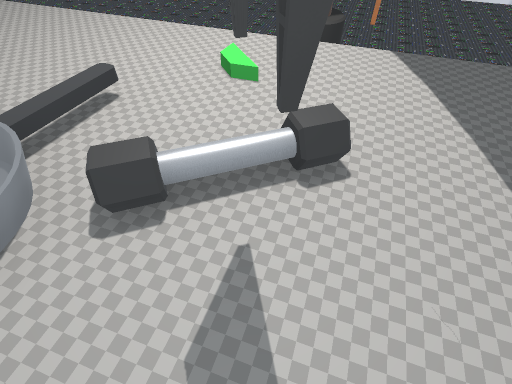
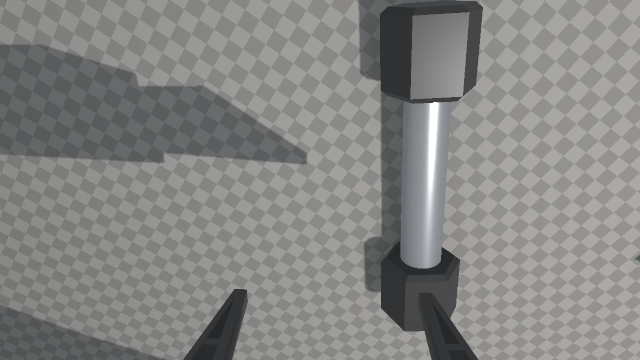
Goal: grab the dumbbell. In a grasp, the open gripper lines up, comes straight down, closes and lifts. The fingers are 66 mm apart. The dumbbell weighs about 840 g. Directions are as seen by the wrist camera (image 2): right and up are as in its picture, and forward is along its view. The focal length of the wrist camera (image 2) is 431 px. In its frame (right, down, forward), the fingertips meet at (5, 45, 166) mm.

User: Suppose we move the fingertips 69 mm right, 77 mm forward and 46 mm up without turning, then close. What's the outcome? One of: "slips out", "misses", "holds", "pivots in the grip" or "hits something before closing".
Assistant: holds
